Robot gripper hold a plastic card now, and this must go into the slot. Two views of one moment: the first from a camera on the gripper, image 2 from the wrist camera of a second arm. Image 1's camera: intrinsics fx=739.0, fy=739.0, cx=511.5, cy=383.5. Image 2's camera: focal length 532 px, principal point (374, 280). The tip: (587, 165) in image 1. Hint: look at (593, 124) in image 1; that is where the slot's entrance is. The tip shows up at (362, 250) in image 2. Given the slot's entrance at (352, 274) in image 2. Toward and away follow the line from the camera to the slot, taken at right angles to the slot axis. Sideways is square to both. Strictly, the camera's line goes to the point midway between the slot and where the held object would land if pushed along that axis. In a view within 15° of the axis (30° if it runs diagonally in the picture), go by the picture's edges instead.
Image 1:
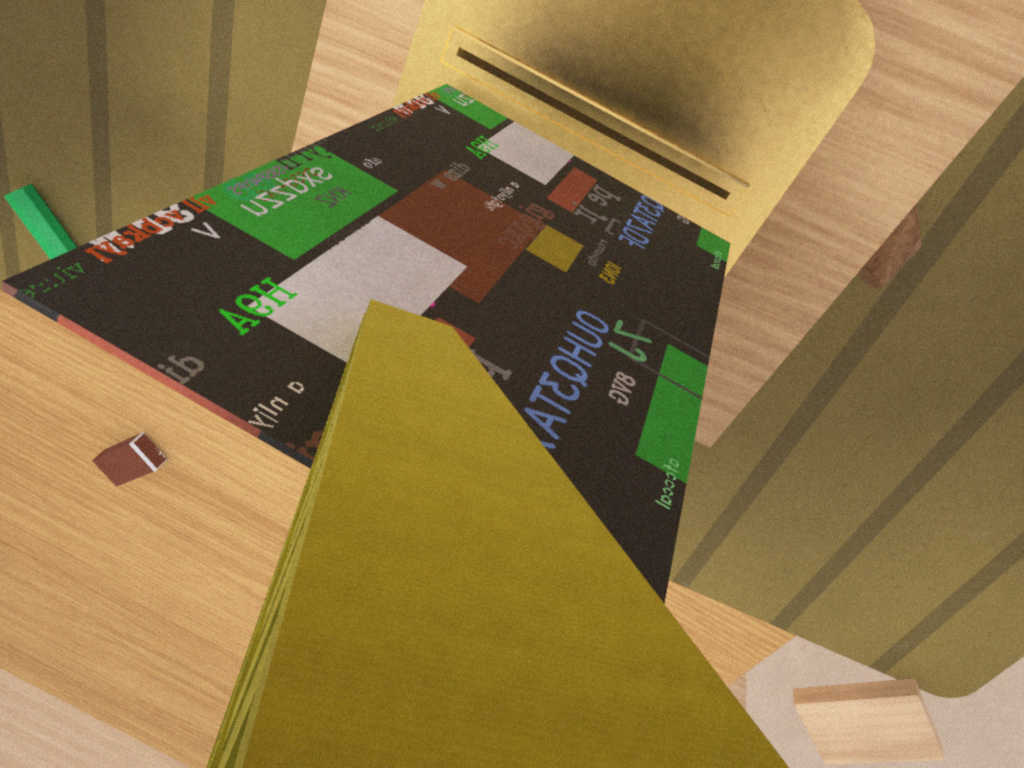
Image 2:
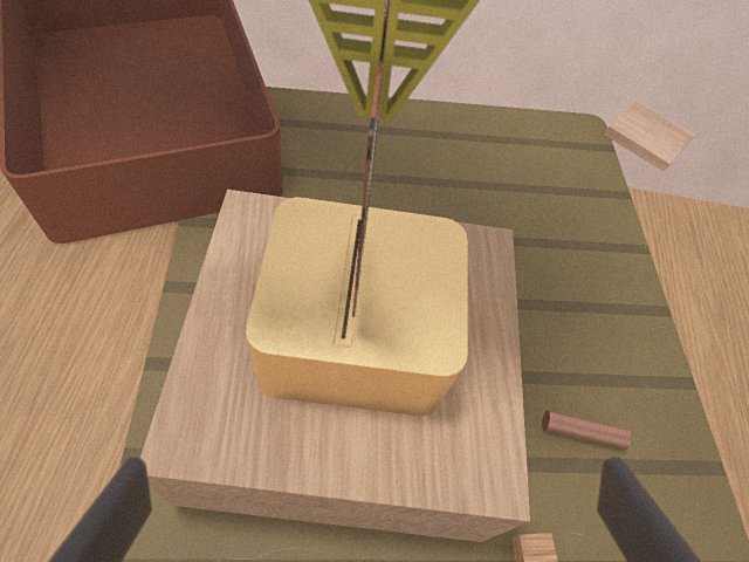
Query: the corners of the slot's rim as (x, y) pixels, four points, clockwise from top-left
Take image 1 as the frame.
(463, 49), (726, 190), (722, 198), (460, 57)

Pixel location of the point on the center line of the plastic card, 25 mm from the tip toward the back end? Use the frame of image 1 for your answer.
(547, 211)

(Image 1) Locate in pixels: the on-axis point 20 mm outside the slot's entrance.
(571, 157)

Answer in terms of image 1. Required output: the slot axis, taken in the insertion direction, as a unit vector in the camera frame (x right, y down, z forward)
[0.26, -0.54, 0.80]

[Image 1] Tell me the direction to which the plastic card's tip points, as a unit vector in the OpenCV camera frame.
[0.30, -0.50, 0.81]

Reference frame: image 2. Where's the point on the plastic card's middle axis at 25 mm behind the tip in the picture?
(366, 209)

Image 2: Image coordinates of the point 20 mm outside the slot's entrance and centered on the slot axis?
(356, 244)

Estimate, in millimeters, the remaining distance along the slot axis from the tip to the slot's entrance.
12.9 mm

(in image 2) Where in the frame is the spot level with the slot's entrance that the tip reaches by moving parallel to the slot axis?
(359, 270)

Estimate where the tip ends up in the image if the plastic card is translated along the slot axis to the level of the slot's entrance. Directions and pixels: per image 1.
(599, 143)

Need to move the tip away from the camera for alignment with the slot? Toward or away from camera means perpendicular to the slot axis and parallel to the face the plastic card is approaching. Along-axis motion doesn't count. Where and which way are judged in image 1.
no

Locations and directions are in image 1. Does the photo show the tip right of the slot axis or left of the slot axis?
right

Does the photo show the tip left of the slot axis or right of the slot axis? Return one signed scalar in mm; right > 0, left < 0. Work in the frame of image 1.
2.7

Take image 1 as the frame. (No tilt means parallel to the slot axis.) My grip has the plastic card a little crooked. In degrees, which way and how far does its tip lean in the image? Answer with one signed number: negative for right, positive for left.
-4°

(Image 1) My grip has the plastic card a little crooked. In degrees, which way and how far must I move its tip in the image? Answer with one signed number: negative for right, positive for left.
4°

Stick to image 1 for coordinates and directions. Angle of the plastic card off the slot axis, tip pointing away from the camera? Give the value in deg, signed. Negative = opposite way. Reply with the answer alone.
1

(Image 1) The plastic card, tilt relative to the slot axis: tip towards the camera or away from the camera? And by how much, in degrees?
1 degree away
